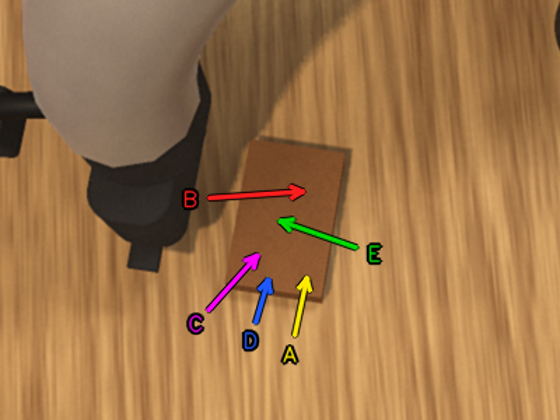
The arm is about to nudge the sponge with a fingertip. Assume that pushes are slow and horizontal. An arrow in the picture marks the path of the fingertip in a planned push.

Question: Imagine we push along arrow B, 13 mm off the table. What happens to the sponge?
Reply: It slides, and turns clockwise by about 30° (seen from above).

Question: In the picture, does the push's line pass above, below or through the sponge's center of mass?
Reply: Above it

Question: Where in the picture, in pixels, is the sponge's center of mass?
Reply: [286, 221]

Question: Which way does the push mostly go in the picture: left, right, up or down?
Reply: right

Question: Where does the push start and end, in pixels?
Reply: From [209, 198] to [302, 191]
